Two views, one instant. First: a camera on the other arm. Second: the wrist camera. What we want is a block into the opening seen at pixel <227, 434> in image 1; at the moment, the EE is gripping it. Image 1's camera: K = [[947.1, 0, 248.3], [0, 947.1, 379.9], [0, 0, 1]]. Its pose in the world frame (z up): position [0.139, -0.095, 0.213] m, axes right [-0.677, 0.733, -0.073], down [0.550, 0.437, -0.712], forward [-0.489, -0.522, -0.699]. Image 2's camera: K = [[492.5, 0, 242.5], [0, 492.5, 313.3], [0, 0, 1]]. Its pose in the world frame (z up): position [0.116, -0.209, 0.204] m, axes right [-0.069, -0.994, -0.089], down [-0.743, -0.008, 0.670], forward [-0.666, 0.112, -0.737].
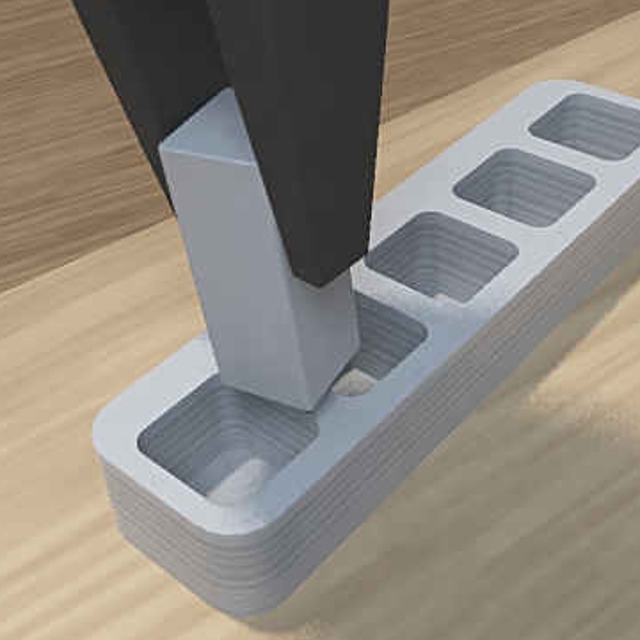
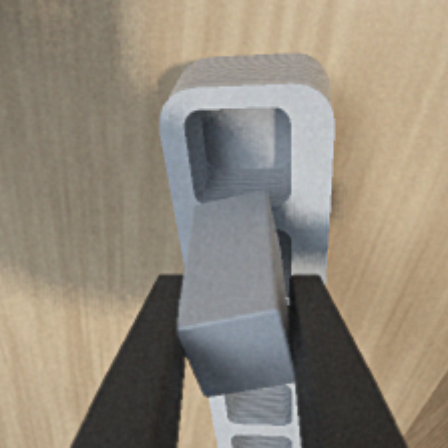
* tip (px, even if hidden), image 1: (291, 364)
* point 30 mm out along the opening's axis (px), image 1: (212, 321)
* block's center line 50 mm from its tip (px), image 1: (247, 146)
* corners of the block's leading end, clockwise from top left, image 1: (275, 322), (359, 345), (309, 411), (222, 383)
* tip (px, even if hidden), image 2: (238, 229)
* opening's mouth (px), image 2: (239, 160)
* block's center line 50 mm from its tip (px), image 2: (238, 344)
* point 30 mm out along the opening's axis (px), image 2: (227, 217)
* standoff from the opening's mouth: 0.0061 m
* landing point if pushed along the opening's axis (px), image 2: (240, 218)
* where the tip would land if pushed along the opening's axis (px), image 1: (292, 385)

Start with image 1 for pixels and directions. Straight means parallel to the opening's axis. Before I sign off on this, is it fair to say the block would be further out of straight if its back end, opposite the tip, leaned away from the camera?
Yes

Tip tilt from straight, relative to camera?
2° toward the camera.

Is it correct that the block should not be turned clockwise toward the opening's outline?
No

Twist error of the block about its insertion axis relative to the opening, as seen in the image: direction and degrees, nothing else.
counterclockwise 10°

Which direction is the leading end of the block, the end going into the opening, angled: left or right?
right

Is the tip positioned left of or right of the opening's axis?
right

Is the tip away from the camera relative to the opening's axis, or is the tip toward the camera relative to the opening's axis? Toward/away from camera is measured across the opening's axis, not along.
away

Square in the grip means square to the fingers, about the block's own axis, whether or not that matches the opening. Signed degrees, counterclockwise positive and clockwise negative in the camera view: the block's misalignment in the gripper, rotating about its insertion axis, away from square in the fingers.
14°
